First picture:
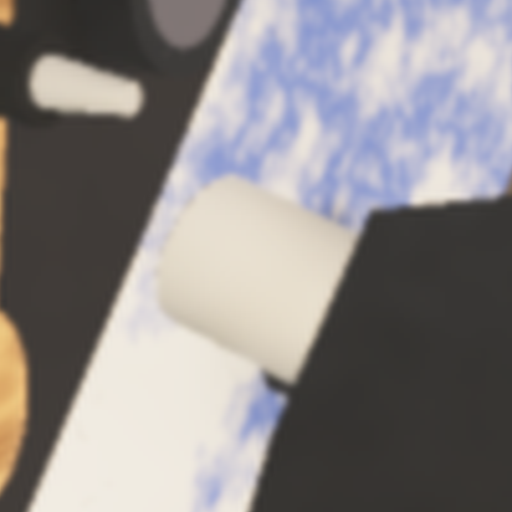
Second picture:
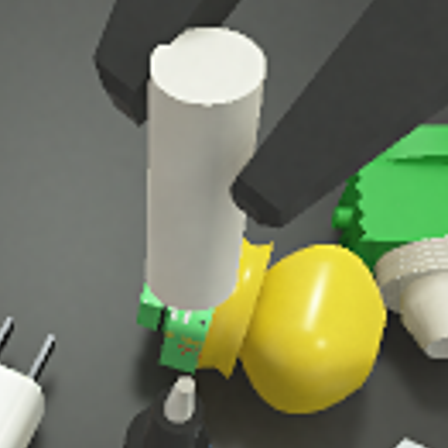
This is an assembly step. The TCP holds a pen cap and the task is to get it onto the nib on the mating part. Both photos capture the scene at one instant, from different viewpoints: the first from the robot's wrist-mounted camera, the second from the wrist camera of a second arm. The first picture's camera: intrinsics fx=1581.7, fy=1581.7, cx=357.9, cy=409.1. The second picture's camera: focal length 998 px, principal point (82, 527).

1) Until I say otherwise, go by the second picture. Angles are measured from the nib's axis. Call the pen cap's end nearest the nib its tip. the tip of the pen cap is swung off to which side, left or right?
right
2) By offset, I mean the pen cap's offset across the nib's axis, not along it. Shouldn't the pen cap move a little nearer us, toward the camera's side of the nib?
Yes
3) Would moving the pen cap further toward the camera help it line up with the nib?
Yes
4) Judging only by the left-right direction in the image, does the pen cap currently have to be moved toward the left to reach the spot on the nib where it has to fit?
No
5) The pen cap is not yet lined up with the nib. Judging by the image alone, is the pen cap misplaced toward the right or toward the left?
Toward the left
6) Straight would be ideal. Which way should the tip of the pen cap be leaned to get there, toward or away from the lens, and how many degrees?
Away from the lens, 9°
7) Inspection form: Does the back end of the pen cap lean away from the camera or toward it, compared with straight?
The back end leans 9° away from the camera.
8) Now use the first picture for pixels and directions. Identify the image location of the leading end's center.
(204, 247)
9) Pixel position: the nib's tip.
(131, 99)
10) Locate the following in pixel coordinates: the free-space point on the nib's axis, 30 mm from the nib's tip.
(409, 157)
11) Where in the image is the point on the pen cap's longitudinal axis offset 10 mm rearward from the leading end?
(292, 292)
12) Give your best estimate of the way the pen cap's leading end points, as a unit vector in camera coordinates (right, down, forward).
[-0.83, -0.44, 0.35]
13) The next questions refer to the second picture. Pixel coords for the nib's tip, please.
(185, 384)
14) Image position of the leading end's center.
(191, 277)
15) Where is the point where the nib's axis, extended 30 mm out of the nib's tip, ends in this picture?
(213, 290)
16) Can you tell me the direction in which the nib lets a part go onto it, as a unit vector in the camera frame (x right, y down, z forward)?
[-0.03, 0.31, 0.95]
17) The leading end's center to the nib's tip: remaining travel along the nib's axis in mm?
13.3 mm
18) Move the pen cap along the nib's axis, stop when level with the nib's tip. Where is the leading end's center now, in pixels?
(180, 318)
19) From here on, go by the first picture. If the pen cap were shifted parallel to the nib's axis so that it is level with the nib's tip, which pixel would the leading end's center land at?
(86, 218)
